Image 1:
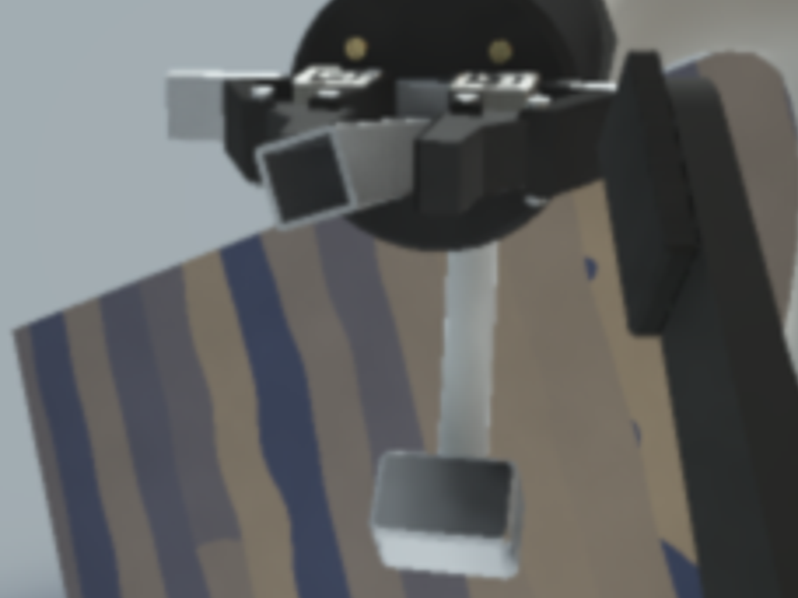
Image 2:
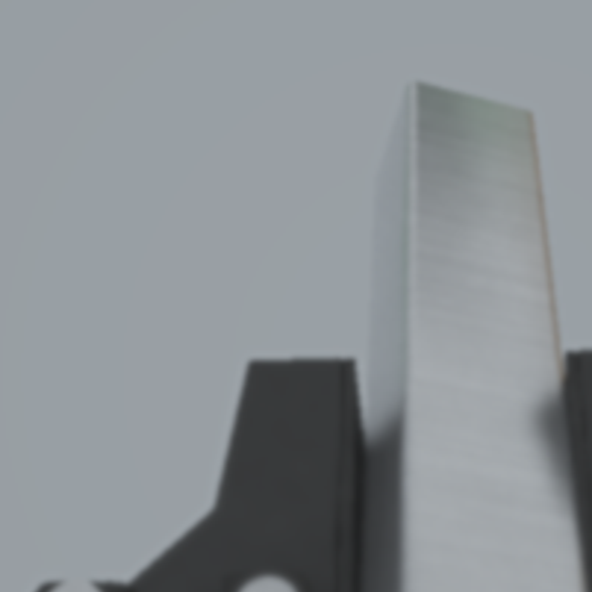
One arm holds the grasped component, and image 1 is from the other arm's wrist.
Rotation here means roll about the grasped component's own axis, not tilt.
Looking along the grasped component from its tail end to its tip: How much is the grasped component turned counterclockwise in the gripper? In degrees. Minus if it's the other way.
-19
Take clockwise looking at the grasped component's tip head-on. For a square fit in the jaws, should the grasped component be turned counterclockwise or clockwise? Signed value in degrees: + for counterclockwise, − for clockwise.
-19
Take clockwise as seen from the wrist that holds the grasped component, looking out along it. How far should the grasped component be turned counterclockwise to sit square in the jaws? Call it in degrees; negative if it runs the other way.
19
